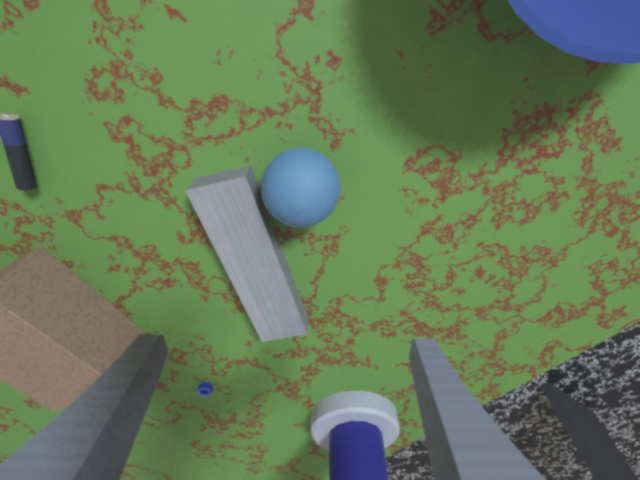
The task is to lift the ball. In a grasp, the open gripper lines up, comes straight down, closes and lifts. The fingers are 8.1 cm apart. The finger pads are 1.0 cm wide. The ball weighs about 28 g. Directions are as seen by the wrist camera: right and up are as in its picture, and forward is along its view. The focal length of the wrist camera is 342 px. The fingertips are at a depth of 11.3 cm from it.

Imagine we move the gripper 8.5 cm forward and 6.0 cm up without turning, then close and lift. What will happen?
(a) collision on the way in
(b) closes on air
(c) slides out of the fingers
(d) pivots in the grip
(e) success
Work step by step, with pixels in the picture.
Open fingertips: [231, 194] and [371, 196]
Their height above the table: 2.1 cm
Way in: clear.
The fingers overlap it by 2.4 cm from their tips.
Width at the pads: 4.3 cm
Once gripped, the pads press on it head-on.
Weight: about 28 g
Center of mass: [300, 188], 0.5 cm horizontally from the middle of where it's gripped
The pads can hold that.
Answer: e
